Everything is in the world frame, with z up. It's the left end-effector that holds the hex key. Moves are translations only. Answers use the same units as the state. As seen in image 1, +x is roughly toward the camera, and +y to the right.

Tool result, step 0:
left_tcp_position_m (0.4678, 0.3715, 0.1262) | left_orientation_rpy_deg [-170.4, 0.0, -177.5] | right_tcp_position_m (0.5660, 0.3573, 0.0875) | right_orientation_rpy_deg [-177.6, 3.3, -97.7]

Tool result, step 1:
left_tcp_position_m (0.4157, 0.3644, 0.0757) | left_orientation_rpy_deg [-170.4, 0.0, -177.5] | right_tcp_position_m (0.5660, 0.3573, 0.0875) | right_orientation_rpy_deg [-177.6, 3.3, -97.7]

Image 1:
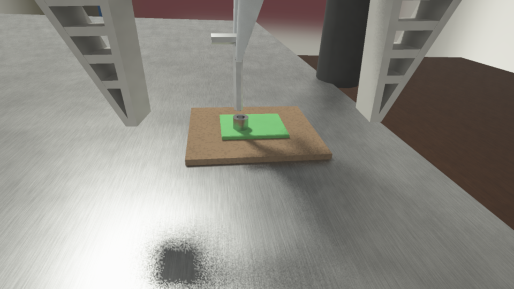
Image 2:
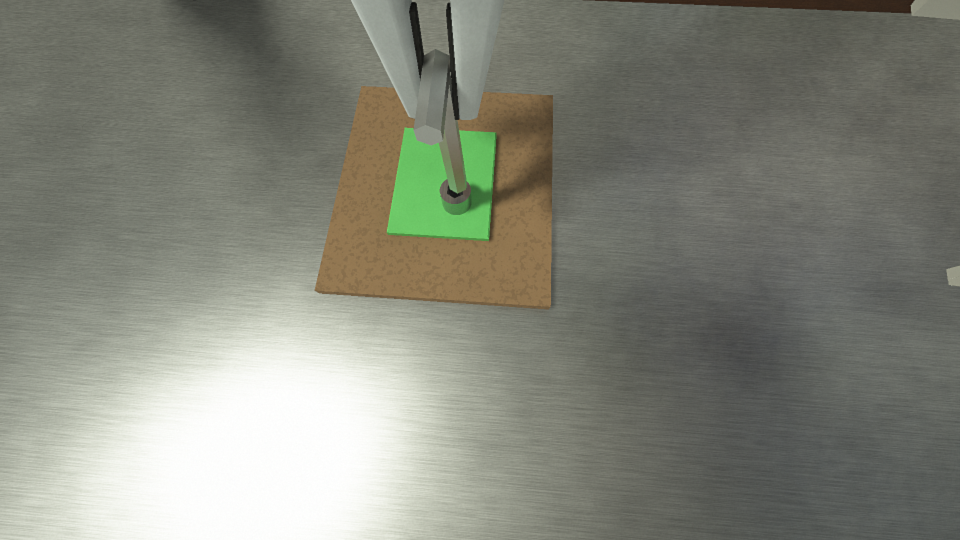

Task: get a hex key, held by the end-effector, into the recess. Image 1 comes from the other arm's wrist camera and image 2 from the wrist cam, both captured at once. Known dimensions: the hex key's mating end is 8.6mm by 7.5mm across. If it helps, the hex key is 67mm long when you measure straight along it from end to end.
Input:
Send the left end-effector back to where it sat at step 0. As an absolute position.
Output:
(0.4678, 0.3715, 0.1262)
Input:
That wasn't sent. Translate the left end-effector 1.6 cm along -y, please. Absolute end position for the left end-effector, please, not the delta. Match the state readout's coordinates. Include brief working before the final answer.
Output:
Now at (0.4157, 0.3644, 0.0757)
Move by (0.0000, -0.0160, 0.0000)
x: 0.4157 + 0.0000 = 0.4157
y: 0.3644 - 0.0160 = 0.3484
z: 0.0757 + 0.0000 = 0.0757
Answer: (0.4157, 0.3484, 0.0757)
